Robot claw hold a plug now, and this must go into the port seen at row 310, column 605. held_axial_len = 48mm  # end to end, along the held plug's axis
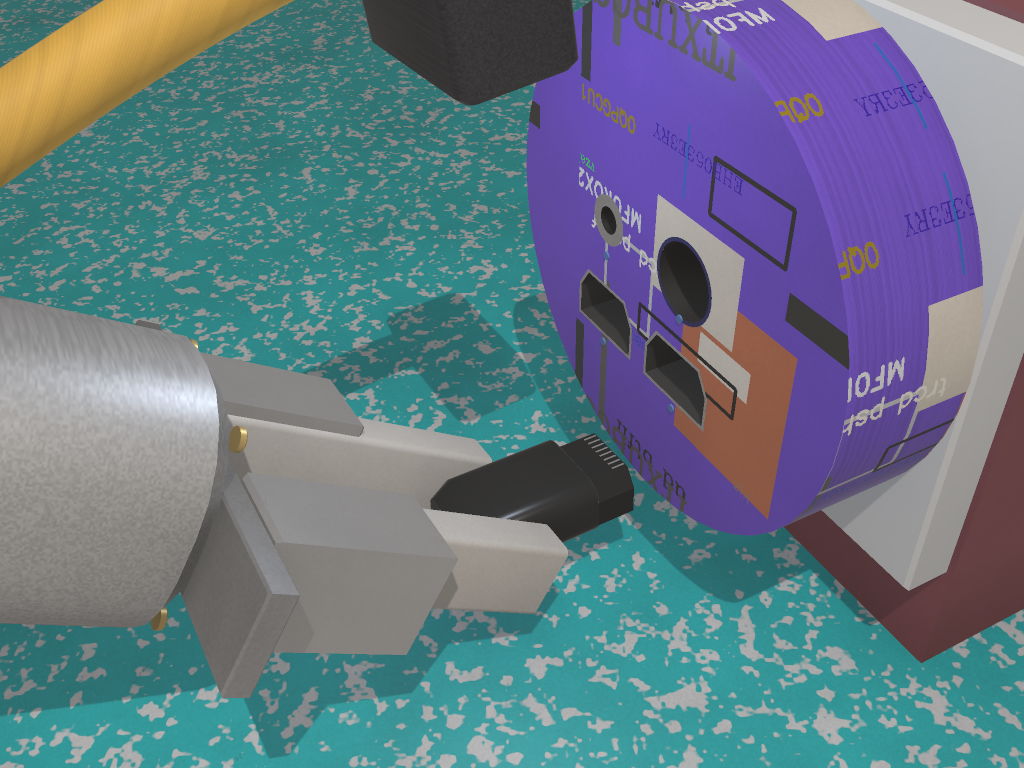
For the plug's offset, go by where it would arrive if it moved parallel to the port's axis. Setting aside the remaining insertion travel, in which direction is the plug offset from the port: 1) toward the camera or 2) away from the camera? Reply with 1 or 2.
2

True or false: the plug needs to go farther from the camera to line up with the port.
False

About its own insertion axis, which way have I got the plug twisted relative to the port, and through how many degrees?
Counterclockwise, through 3 degrees.

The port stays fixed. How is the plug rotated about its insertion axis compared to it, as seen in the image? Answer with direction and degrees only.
counterclockwise 3 degrees

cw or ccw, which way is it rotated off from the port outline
ccw

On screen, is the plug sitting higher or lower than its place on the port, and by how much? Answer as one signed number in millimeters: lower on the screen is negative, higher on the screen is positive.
-38.0 mm

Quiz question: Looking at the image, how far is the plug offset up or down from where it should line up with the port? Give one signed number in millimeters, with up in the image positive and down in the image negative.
-38.0 mm
